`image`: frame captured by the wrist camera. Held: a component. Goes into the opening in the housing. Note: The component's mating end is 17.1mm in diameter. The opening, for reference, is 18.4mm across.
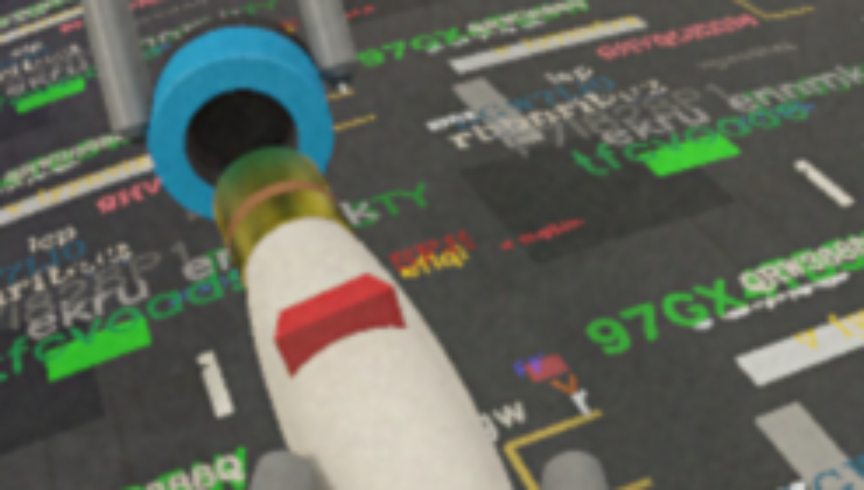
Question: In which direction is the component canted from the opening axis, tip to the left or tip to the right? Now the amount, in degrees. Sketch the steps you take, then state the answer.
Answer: Tip at (266, 192)
50 mm back along its center line: (383, 433)
If it were straight, that would be at (288, 382)
The difference has a component of 93.3 px to the right
At about 8.63 px/mm, that's 93.3 / 8.63 = 10.8 mm
Its tail end leans asin(10.8 / 50) = 12° that way, so its tip points to the left
=> Left, 12°

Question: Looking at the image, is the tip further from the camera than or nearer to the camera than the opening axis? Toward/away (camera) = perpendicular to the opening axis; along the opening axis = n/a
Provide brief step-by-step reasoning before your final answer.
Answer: Tip at (266, 192), opening at (241, 142)
Gap along the axis ≈ 10.9 mm
Pushed straight in, it lands at (263, 164)
Its miss has a component of 24.1 px further from the camera
Scale that way ≈ 5.73 px/mm
Offset = 24.1 / 5.73 = 4.2 mm
=> Further

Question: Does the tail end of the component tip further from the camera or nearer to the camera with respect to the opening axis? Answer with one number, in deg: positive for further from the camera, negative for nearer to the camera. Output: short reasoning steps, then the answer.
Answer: Tip at (266, 192)
50 mm back along its center line: (383, 433)
If it were straight, that would be at (288, 382)
The difference has a component of 73.8 px further from the camera
At about 6.91 px/mm, that's 73.8 / 6.91 = 10.7 mm
Its tail end leans asin(10.7 / 50) = 12° that way, so its tip points nearer to the camera
=> 12
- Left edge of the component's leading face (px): (214, 205)
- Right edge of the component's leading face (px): (317, 180)
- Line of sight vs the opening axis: 22°
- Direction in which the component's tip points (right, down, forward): [-0.38, -0.75, 0.54]
